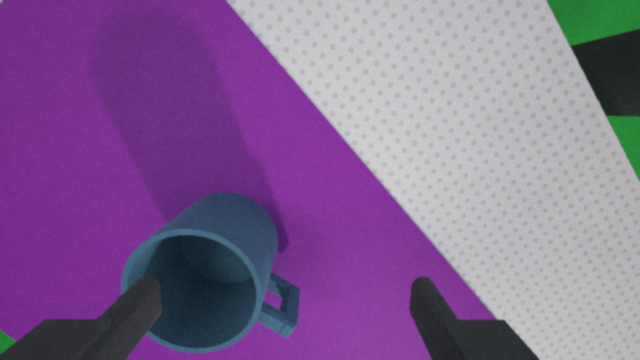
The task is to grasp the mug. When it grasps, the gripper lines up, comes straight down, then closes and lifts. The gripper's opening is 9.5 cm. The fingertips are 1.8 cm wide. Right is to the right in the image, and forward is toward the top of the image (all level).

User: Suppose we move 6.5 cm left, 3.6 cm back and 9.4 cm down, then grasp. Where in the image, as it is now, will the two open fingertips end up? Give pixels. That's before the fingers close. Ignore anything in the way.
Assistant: (140, 261) and (274, 262)

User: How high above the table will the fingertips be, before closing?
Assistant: 3.9 cm

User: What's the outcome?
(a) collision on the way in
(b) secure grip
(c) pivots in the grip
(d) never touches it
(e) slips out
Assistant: b
